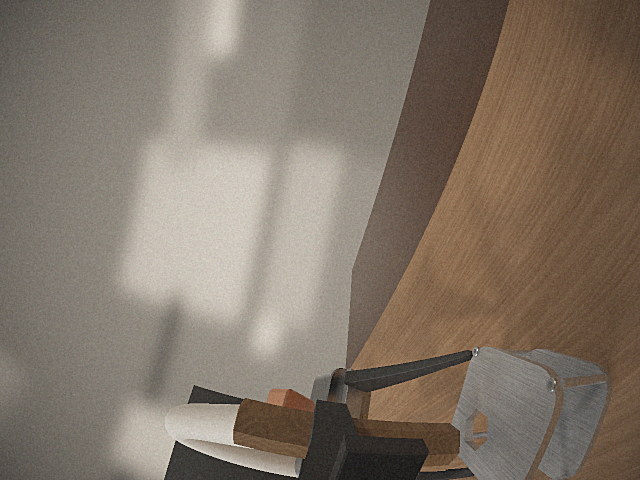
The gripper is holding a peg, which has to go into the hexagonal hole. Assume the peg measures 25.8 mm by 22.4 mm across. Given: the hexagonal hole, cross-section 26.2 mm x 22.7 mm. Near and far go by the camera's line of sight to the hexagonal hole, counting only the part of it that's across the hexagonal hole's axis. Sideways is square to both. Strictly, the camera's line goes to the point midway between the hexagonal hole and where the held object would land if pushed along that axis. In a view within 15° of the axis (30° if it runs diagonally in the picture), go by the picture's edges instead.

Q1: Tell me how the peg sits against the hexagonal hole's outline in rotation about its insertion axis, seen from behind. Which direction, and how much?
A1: Counterclockwise, 6 degrees
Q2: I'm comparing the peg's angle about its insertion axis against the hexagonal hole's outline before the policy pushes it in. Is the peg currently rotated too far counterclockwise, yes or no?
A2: Yes.
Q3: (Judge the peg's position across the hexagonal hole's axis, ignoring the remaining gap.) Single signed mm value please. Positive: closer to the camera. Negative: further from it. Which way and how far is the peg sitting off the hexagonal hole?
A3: -6
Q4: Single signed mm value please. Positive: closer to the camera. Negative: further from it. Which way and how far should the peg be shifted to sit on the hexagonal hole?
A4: 6
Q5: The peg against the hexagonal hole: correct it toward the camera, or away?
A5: toward the camera
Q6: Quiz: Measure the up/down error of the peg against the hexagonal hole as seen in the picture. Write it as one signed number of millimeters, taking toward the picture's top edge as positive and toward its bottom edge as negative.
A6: -7 mm
